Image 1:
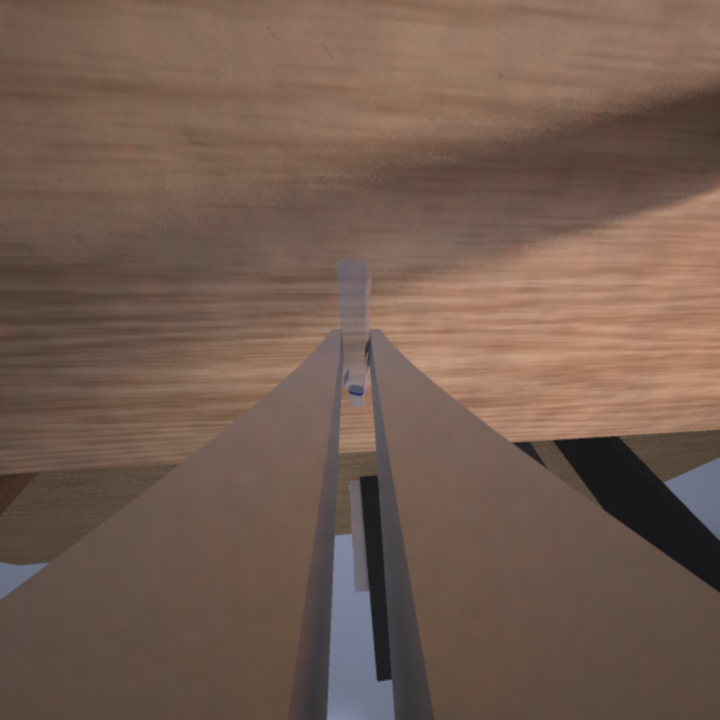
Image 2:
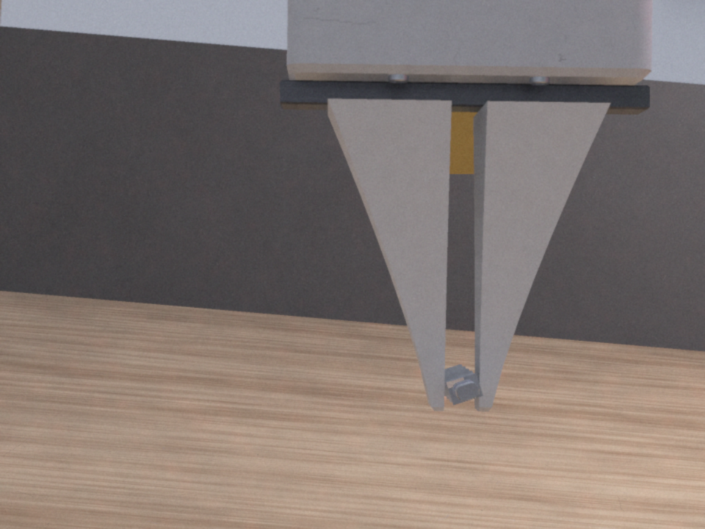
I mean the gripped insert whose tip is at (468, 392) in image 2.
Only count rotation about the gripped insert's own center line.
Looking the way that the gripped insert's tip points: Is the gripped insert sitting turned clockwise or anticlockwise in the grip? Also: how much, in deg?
18° clockwise
